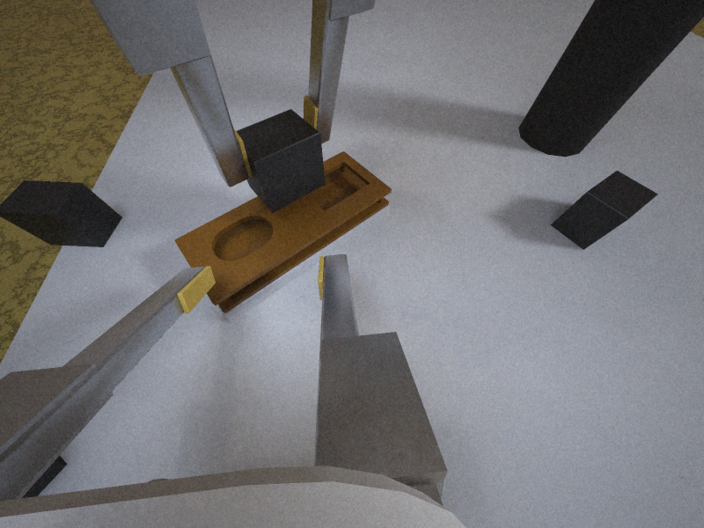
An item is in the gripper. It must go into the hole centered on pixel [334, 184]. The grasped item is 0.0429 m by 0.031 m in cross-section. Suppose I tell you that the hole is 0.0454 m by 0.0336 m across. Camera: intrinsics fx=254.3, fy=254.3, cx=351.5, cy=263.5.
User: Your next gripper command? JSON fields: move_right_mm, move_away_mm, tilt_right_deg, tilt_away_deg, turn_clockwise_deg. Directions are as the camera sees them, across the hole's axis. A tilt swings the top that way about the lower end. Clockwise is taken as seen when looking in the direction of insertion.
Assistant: {"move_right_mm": 34.7, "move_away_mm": 11.7, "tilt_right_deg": 0, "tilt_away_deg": 0, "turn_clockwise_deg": -1}
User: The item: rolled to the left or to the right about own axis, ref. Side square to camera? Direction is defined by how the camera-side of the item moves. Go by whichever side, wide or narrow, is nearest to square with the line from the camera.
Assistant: right
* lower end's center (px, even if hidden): [287, 186]
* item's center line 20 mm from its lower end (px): [281, 162]
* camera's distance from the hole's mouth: 21.2 cm
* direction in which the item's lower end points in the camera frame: [-0.02, 0.50, 0.87]
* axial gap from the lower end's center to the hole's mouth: 15 mm
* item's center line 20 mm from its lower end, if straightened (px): [281, 162]
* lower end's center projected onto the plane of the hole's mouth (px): [291, 200]
